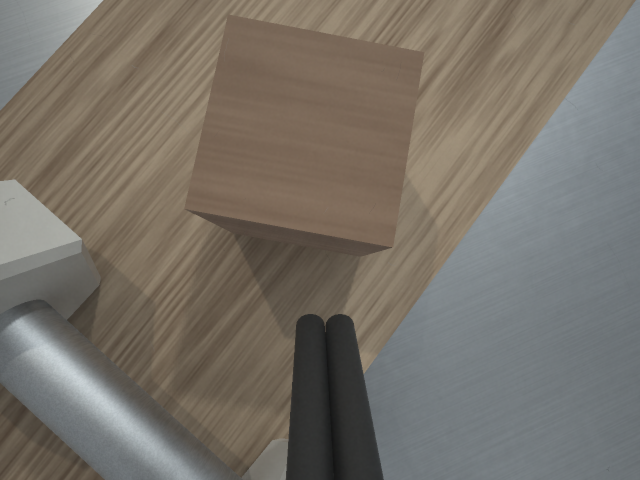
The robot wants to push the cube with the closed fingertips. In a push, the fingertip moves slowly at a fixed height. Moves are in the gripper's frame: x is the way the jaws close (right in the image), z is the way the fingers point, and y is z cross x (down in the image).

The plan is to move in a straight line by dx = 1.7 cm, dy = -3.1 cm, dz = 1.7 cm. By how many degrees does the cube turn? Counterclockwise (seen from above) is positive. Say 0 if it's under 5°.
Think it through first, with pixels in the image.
The push goes from [324, 337] to [381, 216].
In the image, it goes mostly up.
The center of mass is at [308, 161]. Projected to the push's height, it's at [308, 135].
The push's line passes right of the center of mass.
Pushing up, right of the center of mass, turns it counterclockwise.
Answer: 18

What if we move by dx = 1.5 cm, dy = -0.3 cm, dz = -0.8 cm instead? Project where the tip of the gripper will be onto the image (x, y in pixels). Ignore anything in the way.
[383, 346]
